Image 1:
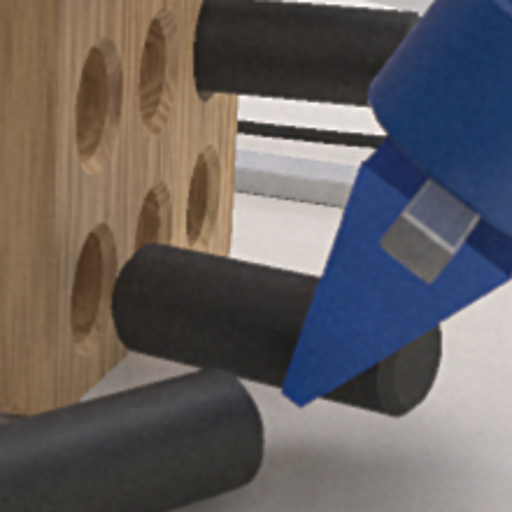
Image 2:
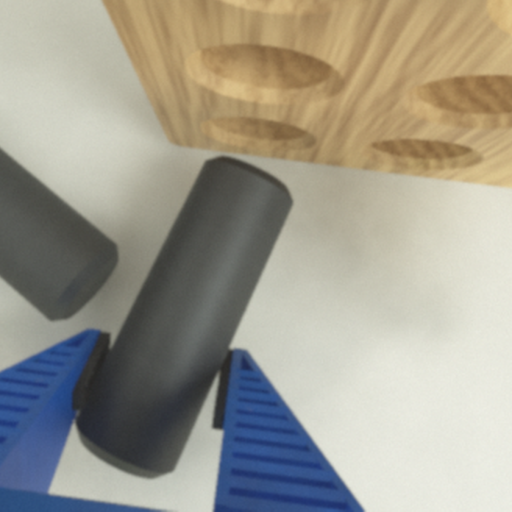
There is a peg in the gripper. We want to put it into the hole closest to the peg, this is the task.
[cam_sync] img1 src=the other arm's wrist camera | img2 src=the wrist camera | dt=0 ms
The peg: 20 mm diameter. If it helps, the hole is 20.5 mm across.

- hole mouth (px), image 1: (94,289)
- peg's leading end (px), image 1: (138,295)
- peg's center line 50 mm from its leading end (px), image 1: (383,351)
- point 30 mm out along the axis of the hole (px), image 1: (255,311)
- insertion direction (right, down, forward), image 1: [-0.94, -0.12, 0.32]
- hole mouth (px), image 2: (258,135)
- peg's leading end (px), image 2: (252,174)
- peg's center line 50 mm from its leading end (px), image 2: (137,418)
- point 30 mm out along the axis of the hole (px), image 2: (239,282)
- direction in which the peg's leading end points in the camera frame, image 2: [0.42, -0.87, 0.27]
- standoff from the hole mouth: 8.3 mm
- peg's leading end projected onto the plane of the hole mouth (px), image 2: (257,135)
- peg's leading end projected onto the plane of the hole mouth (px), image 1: (94,289)
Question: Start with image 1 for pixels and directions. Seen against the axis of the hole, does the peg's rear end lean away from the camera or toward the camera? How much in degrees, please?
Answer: toward, 17°
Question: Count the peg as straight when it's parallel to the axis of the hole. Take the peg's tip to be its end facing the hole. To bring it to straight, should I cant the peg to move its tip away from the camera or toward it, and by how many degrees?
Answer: Tip toward the camera, 17°
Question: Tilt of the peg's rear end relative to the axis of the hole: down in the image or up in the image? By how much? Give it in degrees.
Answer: down, 4°
